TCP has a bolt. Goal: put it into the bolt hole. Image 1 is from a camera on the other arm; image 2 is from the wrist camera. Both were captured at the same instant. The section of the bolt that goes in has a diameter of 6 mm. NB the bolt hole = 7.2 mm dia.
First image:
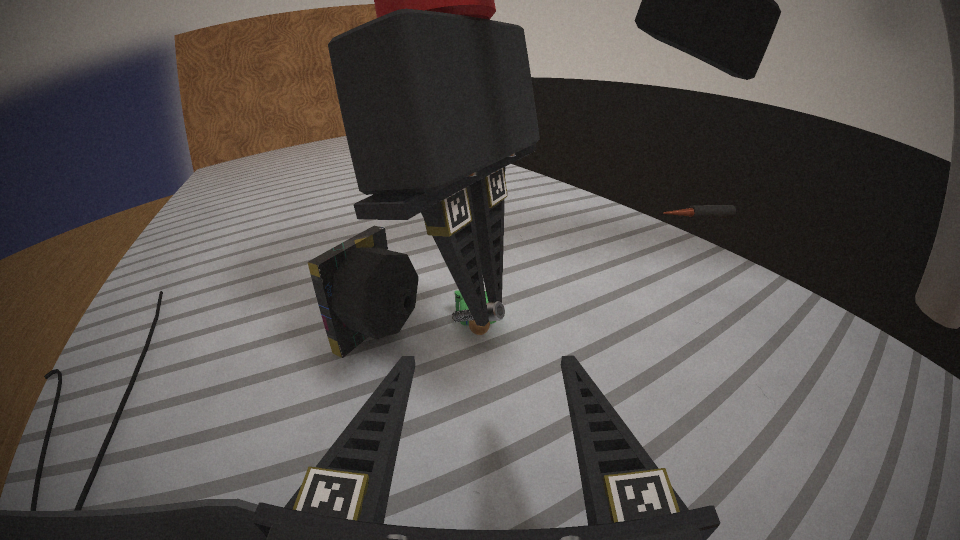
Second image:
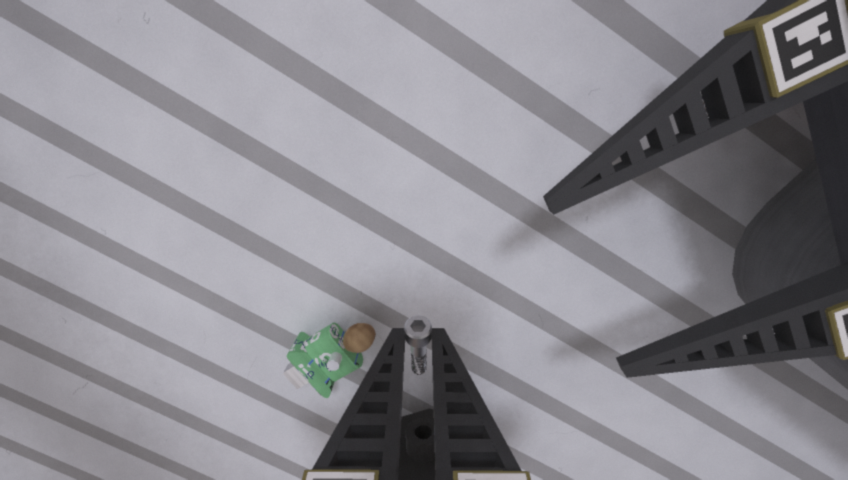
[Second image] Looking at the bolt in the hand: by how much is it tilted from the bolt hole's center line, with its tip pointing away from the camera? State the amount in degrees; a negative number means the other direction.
25
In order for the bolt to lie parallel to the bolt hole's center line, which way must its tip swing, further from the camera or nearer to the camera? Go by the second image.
nearer
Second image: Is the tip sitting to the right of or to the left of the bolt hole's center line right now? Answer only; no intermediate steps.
left
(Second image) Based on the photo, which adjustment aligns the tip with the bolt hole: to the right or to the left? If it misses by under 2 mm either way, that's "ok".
ok
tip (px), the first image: [455, 316]
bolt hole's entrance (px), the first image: [408, 302]
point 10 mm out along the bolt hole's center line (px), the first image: [423, 307]
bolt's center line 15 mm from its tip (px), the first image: [477, 313]
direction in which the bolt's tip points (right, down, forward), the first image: [-0.78, 0.18, 0.60]
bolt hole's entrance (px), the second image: [423, 430]
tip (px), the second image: [419, 368]
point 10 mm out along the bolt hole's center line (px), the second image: [422, 410]
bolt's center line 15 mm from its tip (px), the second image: [418, 347]
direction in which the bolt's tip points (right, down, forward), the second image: [0.02, 0.72, 0.70]
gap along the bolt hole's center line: 29.8 mm
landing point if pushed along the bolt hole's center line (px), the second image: [420, 428]
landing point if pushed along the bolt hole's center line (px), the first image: [410, 303]
